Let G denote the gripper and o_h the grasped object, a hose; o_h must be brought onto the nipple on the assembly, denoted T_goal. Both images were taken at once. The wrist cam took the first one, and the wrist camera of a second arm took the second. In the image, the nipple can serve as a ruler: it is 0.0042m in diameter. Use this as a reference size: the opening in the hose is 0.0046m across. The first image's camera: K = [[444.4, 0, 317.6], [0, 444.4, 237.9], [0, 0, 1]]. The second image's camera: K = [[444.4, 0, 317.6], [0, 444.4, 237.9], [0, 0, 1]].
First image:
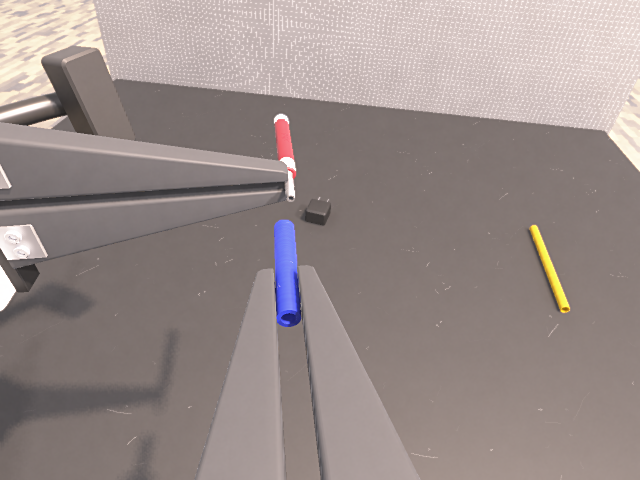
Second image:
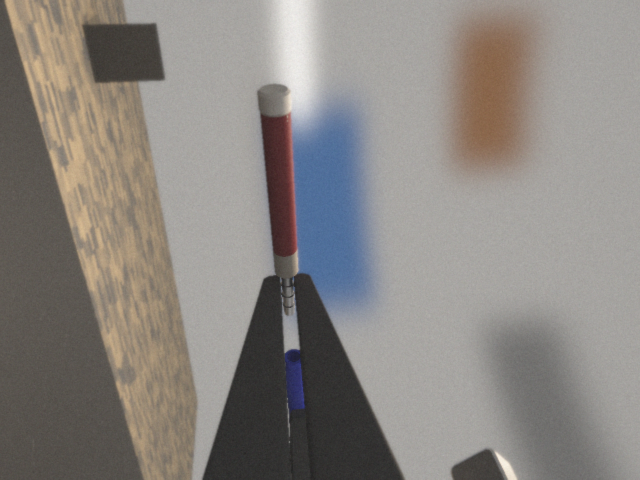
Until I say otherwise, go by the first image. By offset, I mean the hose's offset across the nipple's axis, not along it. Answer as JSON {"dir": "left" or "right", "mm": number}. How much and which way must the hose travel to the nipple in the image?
{"dir": "right", "mm": 3.7}
